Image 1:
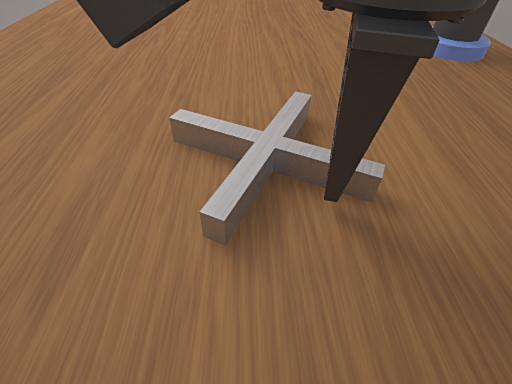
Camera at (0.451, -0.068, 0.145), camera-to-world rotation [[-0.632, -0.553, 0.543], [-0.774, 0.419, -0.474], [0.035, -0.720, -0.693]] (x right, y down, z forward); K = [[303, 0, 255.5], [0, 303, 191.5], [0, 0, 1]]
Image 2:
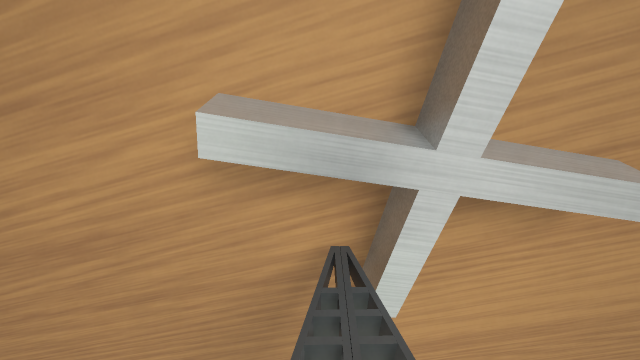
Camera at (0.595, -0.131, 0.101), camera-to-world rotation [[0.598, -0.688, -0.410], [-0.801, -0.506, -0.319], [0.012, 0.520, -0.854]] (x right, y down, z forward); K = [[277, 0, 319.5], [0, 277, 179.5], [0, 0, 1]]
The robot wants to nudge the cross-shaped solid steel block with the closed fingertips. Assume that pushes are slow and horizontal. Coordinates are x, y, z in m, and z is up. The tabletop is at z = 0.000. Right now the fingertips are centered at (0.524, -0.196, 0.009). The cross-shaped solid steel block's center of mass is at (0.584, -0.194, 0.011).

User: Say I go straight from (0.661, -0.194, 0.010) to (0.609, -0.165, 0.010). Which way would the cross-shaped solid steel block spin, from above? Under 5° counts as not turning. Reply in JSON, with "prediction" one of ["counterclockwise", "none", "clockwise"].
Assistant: {"prediction": "counterclockwise"}
